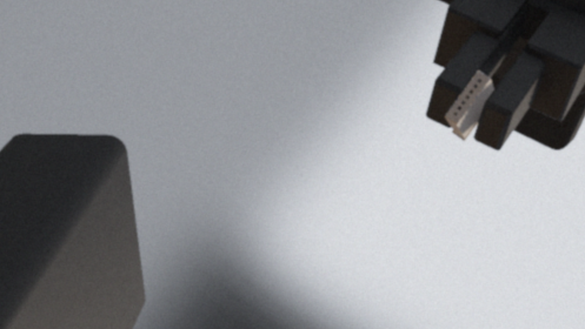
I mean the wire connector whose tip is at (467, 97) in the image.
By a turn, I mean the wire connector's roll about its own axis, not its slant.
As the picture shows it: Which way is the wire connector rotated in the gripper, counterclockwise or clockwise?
Clockwise
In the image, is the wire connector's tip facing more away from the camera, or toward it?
Toward
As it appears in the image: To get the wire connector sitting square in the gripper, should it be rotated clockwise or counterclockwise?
Counterclockwise
